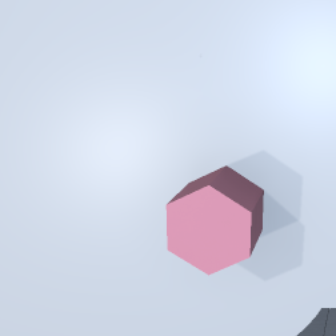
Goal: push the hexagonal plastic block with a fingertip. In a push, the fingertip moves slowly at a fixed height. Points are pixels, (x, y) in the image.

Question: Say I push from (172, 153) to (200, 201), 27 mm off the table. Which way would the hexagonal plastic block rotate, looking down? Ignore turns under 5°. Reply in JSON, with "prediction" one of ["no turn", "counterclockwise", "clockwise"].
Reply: {"prediction": "no turn"}
